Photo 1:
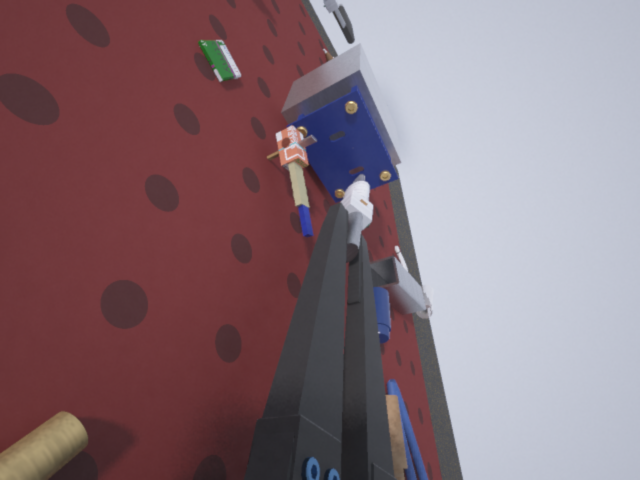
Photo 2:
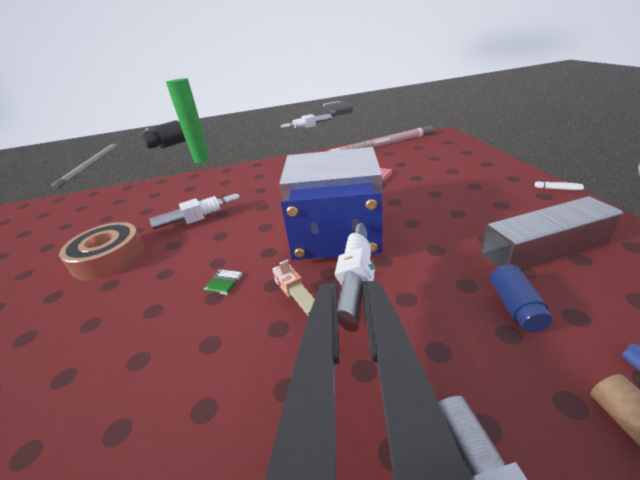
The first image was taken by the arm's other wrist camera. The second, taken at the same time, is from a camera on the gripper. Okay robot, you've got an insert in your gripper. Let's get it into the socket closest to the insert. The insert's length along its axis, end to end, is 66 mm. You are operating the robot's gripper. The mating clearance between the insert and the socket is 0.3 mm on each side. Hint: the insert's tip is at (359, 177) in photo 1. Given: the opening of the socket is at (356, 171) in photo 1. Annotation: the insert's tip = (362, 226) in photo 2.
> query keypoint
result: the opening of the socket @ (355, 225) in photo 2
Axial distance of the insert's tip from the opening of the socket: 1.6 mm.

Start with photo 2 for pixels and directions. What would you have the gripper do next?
Swing the insert's tail end 10° right, pivoting on its leading end. Roll it 24° clockwise, as seen from its tail end. Move the insert 3.5 mm left. Then guide it straight in.

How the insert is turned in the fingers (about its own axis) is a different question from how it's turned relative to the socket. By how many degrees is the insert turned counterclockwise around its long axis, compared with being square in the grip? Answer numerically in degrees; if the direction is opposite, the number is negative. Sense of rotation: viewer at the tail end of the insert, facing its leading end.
24
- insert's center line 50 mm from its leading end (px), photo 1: (349, 230)
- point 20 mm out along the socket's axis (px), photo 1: (355, 194)
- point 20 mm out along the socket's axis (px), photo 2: (358, 247)
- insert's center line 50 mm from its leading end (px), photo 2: (352, 291)
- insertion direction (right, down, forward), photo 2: [0.02, -0.56, 0.83]
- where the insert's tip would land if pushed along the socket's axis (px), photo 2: (362, 225)
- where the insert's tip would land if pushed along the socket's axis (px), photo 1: (359, 176)

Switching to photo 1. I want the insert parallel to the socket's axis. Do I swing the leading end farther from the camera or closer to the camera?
closer

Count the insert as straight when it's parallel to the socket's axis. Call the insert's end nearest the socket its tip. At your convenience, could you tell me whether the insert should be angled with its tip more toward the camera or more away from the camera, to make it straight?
Toward
